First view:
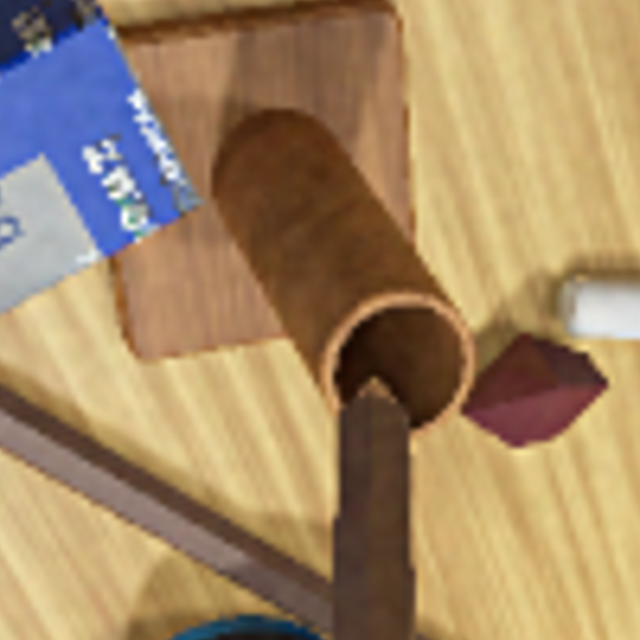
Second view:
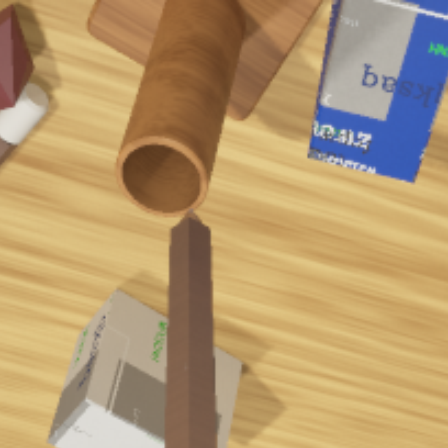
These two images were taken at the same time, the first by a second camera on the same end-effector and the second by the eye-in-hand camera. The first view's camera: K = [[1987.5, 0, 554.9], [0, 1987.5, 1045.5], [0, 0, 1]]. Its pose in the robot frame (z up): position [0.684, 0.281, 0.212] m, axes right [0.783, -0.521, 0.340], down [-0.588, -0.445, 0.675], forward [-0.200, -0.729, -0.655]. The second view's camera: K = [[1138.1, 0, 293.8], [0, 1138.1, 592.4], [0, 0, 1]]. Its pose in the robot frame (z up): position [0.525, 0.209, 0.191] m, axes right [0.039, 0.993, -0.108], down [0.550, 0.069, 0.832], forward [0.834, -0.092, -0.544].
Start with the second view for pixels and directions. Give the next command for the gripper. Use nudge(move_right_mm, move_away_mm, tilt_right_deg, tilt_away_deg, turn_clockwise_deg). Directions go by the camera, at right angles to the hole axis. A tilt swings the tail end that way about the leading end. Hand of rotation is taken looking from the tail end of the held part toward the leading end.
nudge(-7.1, 4.7, -6, 15, 0)
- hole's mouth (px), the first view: [400, 370]
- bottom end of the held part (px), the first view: [374, 380]
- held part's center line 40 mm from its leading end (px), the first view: [374, 567]
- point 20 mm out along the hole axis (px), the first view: [452, 451]
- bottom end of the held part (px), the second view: [190, 210]
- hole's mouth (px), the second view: [161, 179]
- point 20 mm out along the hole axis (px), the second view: [143, 245]
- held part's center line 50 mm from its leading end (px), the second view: [191, 350]
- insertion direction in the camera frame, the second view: [0.11, -0.83, 0.54]
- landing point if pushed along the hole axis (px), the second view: [200, 172]
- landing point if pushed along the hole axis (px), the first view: [345, 332]
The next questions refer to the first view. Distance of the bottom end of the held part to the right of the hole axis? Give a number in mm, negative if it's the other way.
-6.3
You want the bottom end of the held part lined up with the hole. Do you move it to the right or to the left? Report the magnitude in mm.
right, 6.3 mm
